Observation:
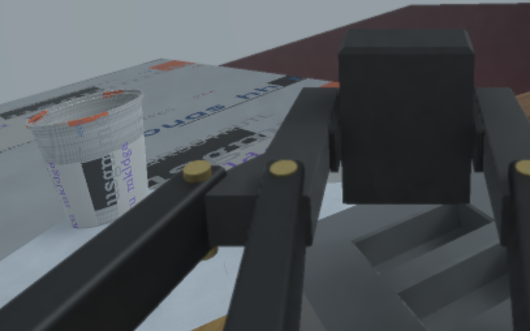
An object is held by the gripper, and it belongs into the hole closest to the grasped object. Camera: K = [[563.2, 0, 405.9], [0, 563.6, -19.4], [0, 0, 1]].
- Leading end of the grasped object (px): [406, 188]
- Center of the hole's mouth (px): [422, 230]
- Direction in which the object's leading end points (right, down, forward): [0.00, 0.97, 0.24]
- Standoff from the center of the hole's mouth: 13.9 mm
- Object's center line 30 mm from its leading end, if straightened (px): [385, 67]
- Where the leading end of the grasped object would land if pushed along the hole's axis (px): [415, 243]
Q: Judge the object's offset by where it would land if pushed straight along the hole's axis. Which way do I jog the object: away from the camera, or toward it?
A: away
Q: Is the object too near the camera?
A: Yes
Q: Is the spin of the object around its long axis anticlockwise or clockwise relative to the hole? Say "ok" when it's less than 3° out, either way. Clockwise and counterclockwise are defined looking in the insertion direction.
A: Clockwise
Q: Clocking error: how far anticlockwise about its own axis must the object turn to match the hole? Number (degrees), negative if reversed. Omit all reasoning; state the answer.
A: 28.3
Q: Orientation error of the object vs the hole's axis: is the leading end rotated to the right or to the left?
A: Left
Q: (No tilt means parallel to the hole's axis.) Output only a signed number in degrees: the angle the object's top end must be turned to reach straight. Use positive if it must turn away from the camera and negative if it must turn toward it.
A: 8.5
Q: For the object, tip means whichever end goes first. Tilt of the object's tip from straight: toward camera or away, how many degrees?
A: Away, 8.5°
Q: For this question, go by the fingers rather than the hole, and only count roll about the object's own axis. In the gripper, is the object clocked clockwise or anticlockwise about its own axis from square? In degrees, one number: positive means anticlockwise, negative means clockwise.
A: 0.0
